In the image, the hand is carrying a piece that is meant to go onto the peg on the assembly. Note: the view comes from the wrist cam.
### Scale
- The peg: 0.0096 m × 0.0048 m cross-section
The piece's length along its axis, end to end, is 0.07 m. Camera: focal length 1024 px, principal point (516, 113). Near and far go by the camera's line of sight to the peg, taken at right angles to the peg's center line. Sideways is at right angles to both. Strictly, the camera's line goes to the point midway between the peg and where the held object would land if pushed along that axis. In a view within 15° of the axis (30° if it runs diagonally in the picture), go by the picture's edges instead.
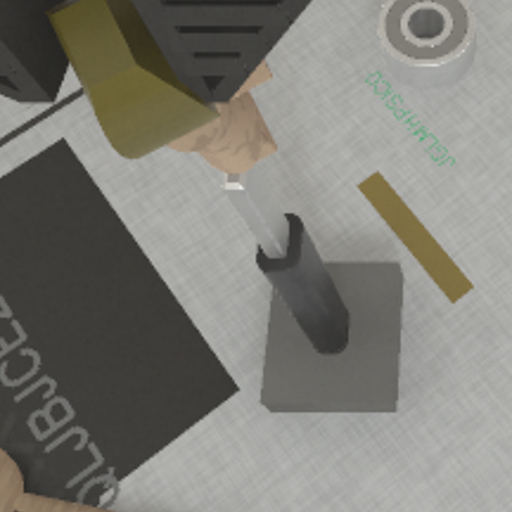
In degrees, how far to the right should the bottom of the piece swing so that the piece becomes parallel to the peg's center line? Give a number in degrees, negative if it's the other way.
-9

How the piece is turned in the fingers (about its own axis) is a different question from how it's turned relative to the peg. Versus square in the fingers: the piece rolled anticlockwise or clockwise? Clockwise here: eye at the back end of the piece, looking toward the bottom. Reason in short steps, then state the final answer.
Across its bottom, its midline runs from (212, 141) to (262, 115)
Square in the fingers, that would run from (209, 128) to (264, 128)
So it's rolled about 28° anticlockwise
=> anticlockwise

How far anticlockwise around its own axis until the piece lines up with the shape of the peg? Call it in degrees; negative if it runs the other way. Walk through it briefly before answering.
Across its bottom, its midline runs from (212, 141) to (262, 115)
Matched to the peg, that would run from (209, 128) to (264, 128)
So it's rolled about 29° anticlockwise
=> -29

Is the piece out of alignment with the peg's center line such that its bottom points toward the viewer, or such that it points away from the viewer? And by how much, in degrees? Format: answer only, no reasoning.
away, 13 degrees
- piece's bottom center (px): (237, 128)
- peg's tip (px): (234, 166)
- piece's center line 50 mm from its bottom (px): (149, 73)
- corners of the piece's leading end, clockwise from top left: (195, 107), (244, 81), (279, 150), (229, 176)
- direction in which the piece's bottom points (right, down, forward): [-0.01, 0.18, 0.98]
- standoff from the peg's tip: 16.2 mm
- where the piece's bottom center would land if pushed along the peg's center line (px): (255, 161)
